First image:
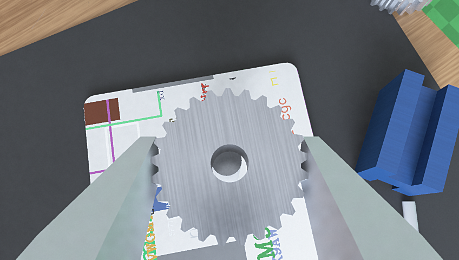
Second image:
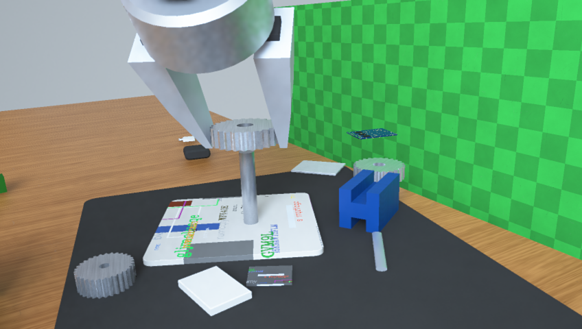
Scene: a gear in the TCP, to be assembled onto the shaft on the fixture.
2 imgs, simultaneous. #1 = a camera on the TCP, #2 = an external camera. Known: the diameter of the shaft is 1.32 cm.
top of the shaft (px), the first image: (226, 160)
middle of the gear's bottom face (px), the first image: (229, 168)
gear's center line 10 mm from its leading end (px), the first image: (229, 164)
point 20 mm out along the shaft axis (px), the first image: (226, 152)
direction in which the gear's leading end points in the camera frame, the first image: [0.00, 0.24, 0.97]
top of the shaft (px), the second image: (246, 151)
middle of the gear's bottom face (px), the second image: (246, 142)
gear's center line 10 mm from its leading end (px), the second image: (245, 130)
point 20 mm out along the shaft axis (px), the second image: (244, 128)
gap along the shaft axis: 9 mm
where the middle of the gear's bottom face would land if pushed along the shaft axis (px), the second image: (246, 152)
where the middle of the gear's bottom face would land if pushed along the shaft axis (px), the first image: (229, 171)
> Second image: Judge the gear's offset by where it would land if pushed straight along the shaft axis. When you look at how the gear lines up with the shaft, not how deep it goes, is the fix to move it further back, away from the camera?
Yes
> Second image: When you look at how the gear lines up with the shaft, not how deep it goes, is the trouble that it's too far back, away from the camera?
No
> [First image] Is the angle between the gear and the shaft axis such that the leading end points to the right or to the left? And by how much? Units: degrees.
0 degrees
